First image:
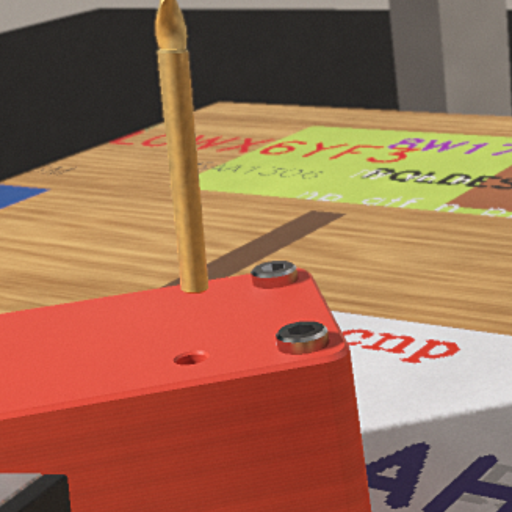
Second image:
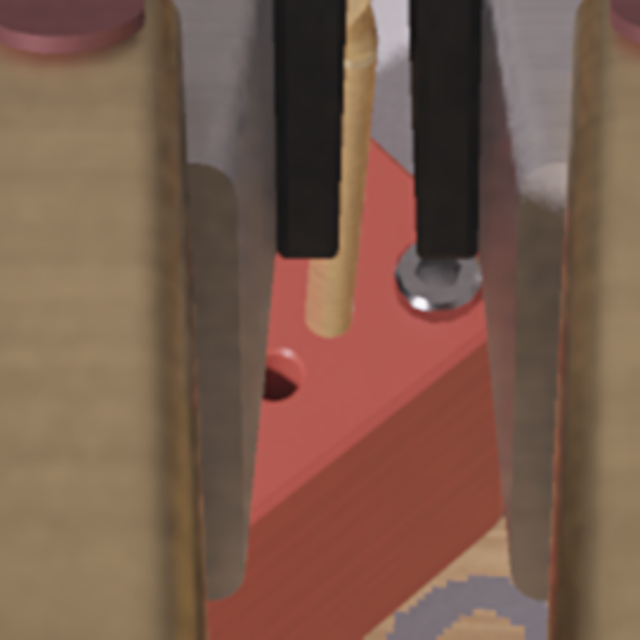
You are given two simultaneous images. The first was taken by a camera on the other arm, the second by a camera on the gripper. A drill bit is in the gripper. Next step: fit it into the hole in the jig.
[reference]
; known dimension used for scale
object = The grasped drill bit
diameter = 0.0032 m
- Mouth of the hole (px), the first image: [191, 357]
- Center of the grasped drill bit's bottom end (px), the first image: [195, 290]
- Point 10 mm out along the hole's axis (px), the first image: [175, 279]
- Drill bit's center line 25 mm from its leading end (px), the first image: [173, 63]
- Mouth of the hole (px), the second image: [275, 375]
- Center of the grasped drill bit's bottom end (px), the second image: [328, 320]
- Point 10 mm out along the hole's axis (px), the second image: [270, 296]
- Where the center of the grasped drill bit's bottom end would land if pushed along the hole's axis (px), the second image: [331, 395]
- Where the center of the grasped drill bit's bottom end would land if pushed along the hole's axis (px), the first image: [209, 366]
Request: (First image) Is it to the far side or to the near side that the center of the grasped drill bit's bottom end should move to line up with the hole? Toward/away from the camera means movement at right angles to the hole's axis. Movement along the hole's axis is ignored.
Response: Far side
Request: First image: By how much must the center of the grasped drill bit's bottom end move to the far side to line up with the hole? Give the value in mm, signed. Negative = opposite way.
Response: 4
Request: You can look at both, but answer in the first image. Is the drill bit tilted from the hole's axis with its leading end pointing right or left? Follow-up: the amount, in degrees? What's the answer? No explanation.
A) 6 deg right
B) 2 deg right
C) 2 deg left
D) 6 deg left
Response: D
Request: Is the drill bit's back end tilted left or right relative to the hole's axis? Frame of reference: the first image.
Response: Right
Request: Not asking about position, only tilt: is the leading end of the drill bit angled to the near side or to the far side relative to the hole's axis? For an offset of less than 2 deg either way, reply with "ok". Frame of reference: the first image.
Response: ok
